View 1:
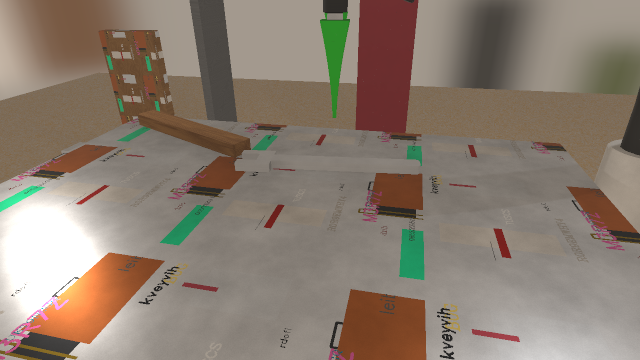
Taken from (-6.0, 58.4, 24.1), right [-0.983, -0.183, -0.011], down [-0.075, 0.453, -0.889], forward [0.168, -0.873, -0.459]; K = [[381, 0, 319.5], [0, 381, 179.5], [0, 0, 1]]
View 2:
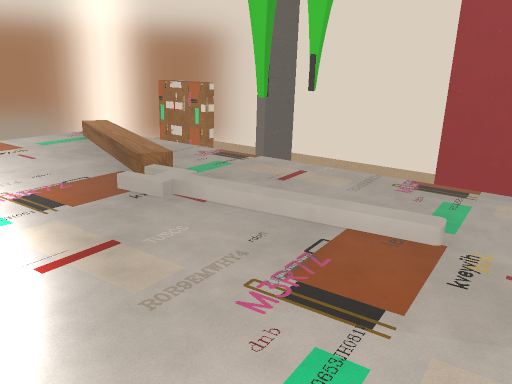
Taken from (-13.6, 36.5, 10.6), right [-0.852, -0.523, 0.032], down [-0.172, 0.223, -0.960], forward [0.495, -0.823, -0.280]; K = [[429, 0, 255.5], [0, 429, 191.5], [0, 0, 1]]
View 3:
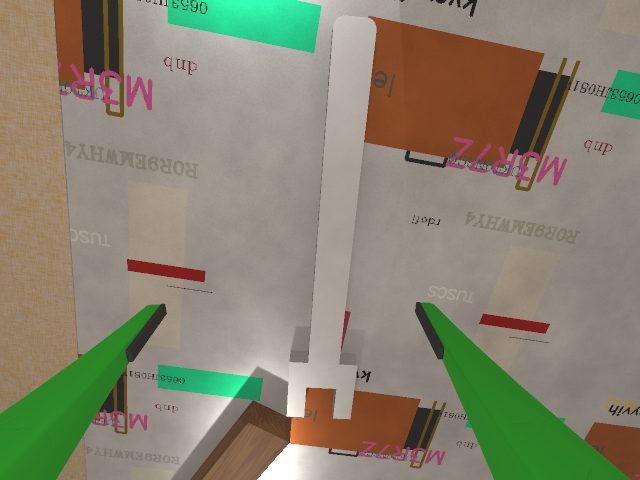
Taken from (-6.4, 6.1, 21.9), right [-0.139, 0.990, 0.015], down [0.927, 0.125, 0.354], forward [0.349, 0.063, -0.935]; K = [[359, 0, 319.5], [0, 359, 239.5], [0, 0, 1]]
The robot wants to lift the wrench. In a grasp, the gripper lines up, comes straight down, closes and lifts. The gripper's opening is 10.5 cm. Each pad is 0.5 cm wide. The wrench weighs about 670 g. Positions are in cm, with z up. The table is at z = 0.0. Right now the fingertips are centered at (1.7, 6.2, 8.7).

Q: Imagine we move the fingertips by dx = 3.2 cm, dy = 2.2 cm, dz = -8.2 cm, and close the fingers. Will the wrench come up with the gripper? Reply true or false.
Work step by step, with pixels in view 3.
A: Open fingertips: (248, 287) and (404, 286)
Their height above the table: 0.5 cm
Way in: clear.
The fingers overlap it by 0.8 cm from their tips.
Width at the pads: 2.1 cm
Once gripped, the pads press on it about 5° from head-on.
Weight: about 670 g
Center of mass: (331, 271), 1.2 cm horizontally from the middle of where it's gripped
The pads can hold that.
Answer: true
